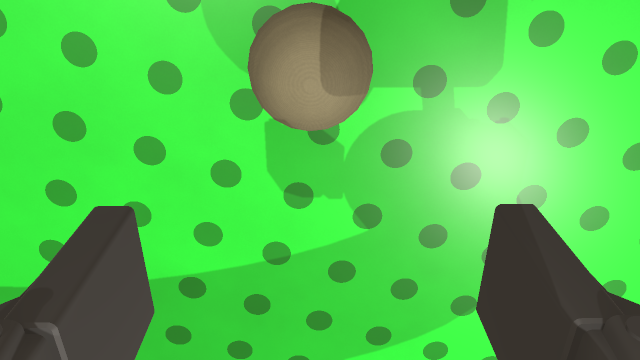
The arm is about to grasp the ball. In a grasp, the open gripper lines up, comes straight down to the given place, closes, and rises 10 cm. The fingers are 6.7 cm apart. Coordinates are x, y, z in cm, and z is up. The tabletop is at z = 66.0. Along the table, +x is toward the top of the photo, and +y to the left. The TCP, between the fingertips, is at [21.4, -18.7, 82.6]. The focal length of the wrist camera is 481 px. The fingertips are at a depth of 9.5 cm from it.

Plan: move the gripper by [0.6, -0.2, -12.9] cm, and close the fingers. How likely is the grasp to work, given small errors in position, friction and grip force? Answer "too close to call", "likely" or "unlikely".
too close to call
